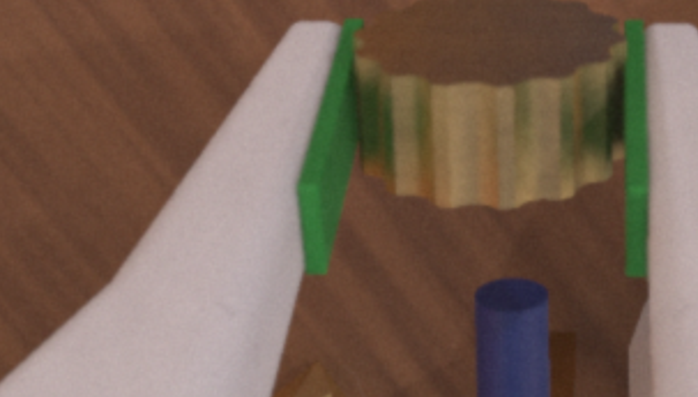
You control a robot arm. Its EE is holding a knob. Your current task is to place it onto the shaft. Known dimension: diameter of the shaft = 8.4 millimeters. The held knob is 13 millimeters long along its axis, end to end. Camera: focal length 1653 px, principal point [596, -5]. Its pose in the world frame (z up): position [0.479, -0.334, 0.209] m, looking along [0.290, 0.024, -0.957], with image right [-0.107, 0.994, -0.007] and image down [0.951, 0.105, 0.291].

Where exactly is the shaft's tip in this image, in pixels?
[511, 294]
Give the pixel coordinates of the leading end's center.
[492, 149]
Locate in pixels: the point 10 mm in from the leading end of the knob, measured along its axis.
[490, 63]
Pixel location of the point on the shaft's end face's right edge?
[548, 293]
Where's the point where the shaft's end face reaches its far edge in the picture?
[511, 277]
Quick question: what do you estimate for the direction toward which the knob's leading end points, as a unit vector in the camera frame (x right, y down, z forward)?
[0.00, 0.95, 0.33]
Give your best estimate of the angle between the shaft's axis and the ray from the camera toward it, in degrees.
63°
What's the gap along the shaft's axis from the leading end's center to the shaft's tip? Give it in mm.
19.1 mm
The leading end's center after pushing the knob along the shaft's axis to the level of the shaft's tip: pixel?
[495, 309]
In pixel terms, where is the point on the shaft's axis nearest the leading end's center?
[509, 137]
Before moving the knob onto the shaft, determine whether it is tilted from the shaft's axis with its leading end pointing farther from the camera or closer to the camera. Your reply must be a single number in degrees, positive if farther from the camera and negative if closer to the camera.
2
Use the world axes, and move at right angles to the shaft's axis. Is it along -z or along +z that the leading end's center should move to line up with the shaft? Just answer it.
-z
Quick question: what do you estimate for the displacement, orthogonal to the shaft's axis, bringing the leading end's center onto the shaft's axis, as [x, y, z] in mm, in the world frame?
[-0.2, 1.6, -3.6]
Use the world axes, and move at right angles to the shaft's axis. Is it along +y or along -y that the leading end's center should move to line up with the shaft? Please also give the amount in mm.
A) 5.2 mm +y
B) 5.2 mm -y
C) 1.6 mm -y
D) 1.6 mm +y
D
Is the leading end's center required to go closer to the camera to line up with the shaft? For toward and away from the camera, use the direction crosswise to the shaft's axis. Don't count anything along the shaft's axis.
No
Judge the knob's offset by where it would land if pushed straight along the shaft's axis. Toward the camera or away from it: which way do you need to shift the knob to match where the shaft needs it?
Away
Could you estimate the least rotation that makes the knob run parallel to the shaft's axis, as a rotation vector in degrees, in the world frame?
[0, -2, 0]
